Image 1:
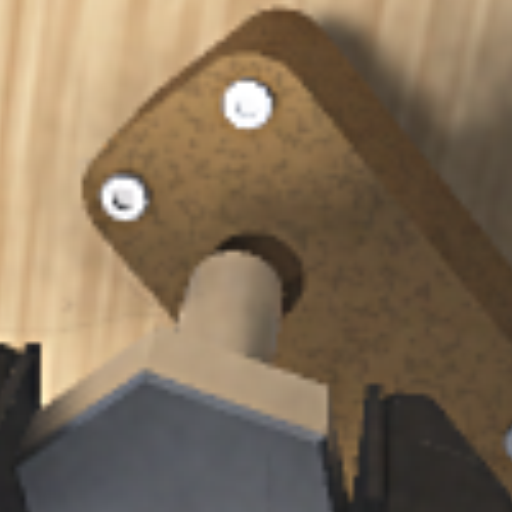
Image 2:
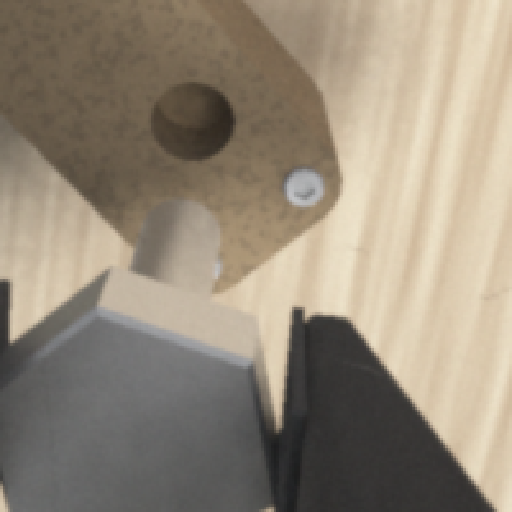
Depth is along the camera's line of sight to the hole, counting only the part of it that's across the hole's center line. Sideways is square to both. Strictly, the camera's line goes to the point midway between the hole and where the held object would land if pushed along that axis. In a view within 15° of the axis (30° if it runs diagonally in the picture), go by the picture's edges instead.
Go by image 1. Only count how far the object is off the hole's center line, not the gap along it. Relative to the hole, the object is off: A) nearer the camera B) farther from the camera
A
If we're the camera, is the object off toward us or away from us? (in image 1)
toward us
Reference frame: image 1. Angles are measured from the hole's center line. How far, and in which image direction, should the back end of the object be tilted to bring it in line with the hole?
4° to the left
